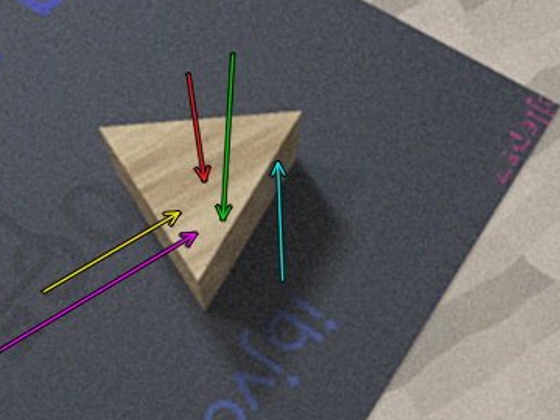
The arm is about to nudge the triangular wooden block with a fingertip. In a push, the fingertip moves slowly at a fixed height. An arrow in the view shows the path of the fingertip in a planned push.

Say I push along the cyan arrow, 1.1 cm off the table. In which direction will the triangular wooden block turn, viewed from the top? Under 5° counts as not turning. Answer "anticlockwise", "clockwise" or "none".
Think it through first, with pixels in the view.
The push goes from (282, 280) to (277, 162).
In the view, it goes mostly up.
The center of mass is at (203, 191).
The push's line passes right of the center of mass.
Pushing up, right of the center of mass, turns it counterclockwise.
Answer: anticlockwise
